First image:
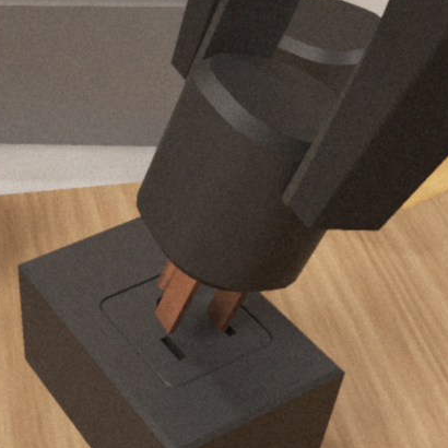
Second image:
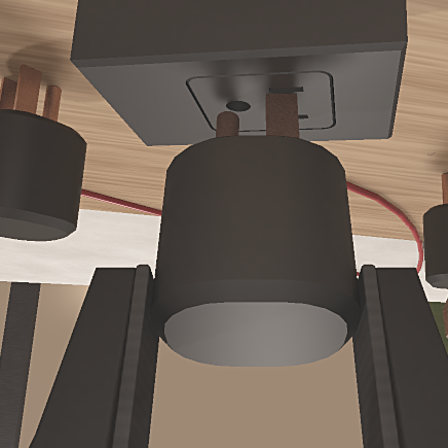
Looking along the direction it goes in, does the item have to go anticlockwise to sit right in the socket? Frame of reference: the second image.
Yes
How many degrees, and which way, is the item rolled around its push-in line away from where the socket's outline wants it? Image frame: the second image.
8.9° clockwise.
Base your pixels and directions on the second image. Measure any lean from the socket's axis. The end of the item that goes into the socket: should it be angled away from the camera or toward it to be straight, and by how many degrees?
Toward the camera, 19.2°
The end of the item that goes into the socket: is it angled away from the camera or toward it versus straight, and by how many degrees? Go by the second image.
Away from the camera, 19.2°
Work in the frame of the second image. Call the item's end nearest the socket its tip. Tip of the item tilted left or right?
Left
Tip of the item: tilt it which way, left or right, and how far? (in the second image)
1.8° to the right
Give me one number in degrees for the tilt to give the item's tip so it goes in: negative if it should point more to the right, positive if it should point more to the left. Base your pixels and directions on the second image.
-1.8°
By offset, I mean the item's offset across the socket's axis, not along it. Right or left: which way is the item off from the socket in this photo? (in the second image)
It's off to the left.
